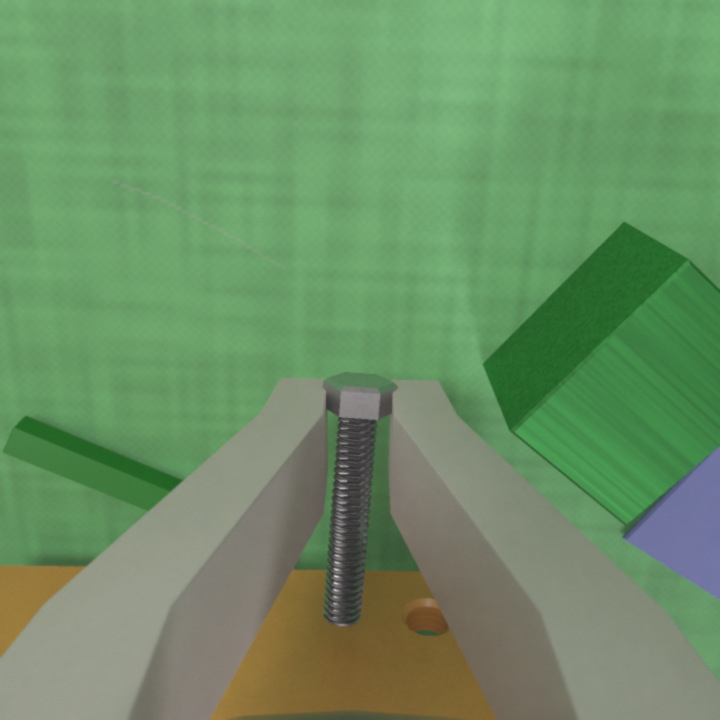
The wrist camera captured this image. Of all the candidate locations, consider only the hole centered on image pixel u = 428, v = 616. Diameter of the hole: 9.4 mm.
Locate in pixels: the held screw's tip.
(341, 617)

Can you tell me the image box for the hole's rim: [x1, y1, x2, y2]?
[406, 602, 449, 631]

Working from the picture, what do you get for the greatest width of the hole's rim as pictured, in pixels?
43 px

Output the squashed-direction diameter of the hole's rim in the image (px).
30 px

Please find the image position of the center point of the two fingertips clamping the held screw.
(358, 426)

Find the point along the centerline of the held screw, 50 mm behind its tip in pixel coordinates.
(360, 383)

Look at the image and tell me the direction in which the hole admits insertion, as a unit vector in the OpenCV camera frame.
[-0.01, 0.93, 0.37]

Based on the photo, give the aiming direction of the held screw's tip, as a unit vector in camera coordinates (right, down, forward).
[-0.08, 0.97, 0.22]

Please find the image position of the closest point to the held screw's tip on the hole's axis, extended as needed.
(429, 597)

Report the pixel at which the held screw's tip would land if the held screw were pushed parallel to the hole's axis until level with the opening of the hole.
(341, 636)

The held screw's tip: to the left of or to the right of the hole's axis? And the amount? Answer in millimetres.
left, 18.2 mm

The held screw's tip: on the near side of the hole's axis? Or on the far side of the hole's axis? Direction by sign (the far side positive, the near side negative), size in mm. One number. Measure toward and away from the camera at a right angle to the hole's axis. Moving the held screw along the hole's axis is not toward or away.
-7.3

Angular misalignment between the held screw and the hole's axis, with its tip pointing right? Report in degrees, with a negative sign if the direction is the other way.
-3

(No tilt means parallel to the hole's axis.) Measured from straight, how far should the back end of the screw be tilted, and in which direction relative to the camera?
9°, toward the camera

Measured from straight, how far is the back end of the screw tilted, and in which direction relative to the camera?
9°, away from the camera
